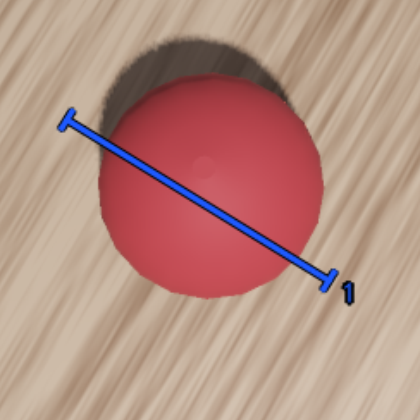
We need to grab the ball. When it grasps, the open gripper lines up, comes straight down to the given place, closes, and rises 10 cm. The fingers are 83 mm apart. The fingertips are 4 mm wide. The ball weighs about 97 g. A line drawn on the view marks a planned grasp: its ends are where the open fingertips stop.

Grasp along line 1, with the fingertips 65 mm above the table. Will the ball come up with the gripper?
No
